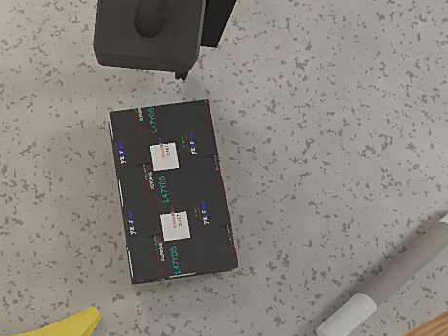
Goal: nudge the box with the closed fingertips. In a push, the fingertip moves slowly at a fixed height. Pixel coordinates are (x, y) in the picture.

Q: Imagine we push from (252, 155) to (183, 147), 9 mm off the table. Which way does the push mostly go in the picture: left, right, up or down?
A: left

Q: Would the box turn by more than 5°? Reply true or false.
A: true
